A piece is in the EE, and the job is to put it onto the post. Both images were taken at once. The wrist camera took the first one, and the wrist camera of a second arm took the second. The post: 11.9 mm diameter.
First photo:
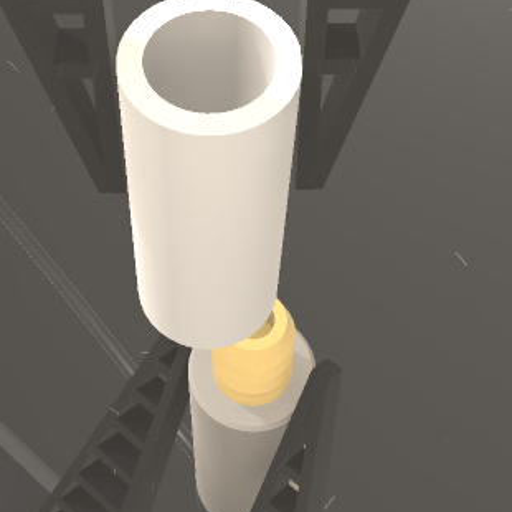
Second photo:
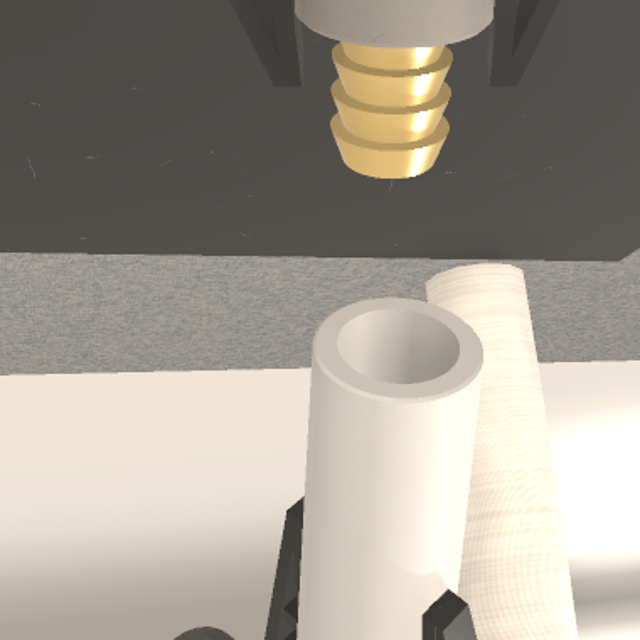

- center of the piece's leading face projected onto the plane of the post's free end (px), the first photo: (210, 348)
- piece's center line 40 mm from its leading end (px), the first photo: (209, 82)
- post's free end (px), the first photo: (253, 319)
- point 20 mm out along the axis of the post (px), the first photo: (255, 242)
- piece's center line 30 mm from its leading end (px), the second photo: (379, 579)
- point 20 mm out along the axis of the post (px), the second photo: (382, 326)
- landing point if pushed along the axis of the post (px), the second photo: (405, 191)
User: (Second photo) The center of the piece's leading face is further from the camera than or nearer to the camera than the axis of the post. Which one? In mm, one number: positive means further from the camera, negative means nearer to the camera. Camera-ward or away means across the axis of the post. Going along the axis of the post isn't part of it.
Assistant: -7.1
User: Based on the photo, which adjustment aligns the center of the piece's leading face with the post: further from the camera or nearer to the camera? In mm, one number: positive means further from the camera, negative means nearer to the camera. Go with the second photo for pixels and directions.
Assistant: 7.1
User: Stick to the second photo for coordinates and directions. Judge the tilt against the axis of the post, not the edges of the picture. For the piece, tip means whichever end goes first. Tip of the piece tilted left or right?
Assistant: Right
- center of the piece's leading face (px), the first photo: (207, 285)
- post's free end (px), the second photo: (388, 157)
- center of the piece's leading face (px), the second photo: (398, 344)
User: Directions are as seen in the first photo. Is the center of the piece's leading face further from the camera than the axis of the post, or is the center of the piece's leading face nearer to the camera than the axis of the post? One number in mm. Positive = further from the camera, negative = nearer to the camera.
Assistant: -4.3
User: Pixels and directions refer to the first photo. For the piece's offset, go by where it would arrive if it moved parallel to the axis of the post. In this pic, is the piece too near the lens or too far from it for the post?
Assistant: Too near
